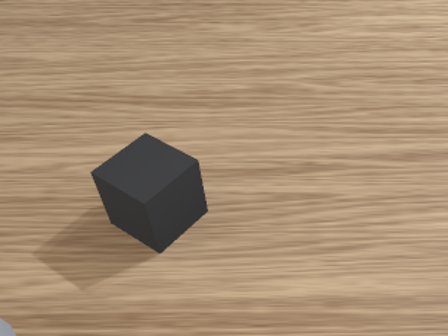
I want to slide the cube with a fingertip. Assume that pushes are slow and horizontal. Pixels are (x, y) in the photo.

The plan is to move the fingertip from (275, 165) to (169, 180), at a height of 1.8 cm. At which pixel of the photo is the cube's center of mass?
(152, 192)

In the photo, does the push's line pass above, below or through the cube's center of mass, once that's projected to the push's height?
Through it

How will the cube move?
It slides along with almost no turn.
